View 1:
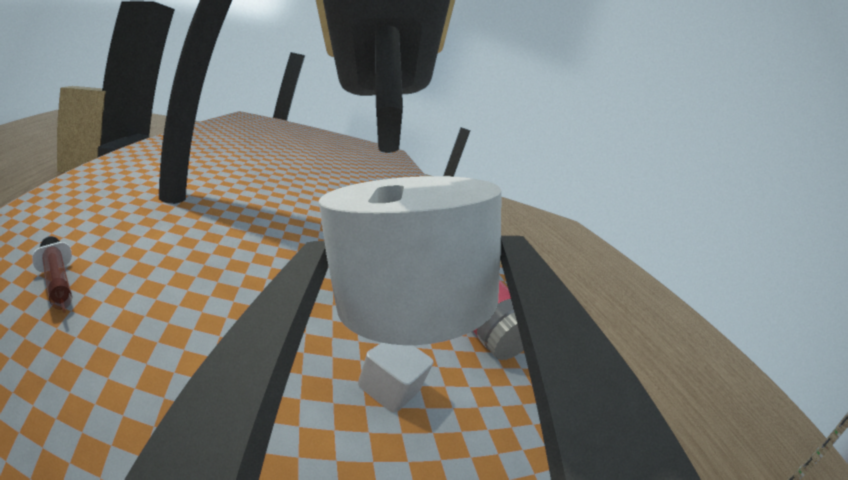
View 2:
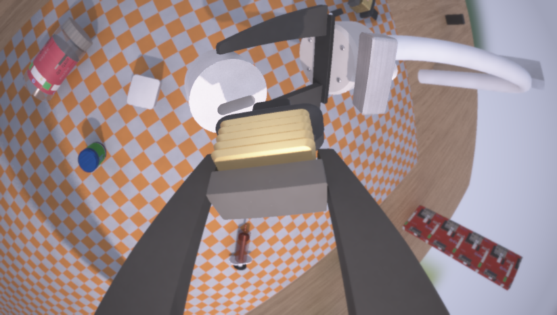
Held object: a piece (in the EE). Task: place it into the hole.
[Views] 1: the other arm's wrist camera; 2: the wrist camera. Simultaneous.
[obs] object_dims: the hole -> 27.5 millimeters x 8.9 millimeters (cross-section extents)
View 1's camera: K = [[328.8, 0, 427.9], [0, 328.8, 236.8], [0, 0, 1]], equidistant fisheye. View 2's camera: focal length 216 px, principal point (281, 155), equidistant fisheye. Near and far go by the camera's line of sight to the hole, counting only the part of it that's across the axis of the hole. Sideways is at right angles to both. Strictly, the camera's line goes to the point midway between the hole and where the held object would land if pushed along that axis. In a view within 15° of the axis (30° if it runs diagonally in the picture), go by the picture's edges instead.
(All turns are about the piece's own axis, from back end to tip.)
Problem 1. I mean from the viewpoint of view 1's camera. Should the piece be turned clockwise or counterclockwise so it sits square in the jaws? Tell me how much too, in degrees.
Counterclockwise, 7 degrees
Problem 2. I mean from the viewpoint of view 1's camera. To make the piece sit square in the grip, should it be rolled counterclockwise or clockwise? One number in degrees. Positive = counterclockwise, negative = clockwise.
7
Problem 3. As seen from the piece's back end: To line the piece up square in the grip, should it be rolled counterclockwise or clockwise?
Clockwise
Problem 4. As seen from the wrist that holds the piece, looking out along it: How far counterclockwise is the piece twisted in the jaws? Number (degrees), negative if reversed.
7
